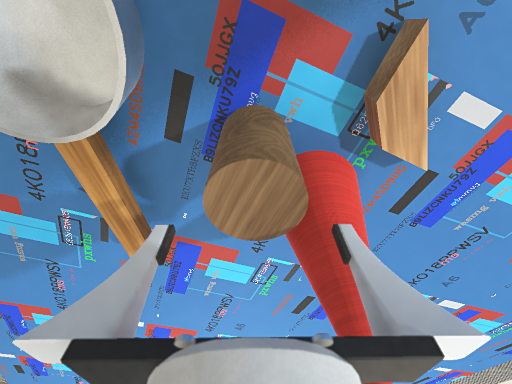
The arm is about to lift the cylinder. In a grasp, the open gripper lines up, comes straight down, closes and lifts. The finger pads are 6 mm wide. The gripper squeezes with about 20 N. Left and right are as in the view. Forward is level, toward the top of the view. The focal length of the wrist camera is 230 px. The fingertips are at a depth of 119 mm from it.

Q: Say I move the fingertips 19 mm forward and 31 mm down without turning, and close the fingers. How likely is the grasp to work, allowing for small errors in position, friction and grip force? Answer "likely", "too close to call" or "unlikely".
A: likely
